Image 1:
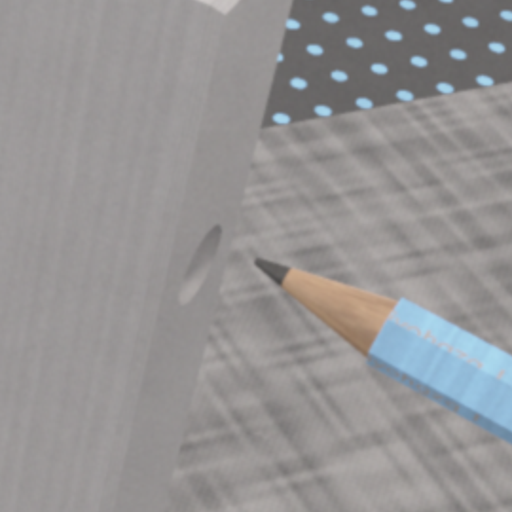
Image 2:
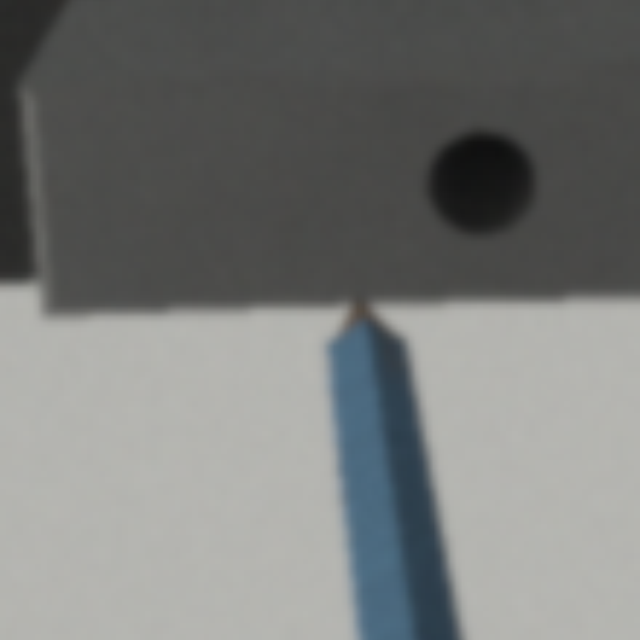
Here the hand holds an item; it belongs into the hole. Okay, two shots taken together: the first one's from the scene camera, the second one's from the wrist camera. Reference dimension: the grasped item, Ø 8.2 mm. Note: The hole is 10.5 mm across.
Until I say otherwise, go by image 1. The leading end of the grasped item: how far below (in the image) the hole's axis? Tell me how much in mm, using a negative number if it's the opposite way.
-3
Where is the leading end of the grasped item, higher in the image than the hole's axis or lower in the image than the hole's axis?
higher
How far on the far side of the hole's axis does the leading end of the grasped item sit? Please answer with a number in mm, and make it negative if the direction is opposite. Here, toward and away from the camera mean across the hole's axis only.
-14
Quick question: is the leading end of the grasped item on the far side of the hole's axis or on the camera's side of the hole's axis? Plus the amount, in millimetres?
camera's side, 14 mm
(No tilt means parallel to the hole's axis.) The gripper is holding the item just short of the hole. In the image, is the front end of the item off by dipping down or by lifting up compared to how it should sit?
up
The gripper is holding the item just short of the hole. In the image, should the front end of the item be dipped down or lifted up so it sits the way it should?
down
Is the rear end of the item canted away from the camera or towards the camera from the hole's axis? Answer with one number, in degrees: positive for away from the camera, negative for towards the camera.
2.9
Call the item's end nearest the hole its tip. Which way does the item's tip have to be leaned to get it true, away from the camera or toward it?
Away
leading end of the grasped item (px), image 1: x=255, y=260
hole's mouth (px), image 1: x=200, y=264
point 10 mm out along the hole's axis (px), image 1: x=278, y=301
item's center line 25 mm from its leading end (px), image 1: x=470, y=378
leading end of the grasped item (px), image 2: x=358, y=302
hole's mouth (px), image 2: x=482, y=183
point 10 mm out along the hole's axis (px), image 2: x=482, y=216
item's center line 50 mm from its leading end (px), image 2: x=391, y=525
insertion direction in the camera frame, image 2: [0.01, -0.48, 0.88]
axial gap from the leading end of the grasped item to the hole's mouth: 9 mm
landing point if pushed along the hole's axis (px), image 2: x=362, y=272
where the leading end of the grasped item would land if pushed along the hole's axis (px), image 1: x=184, y=228
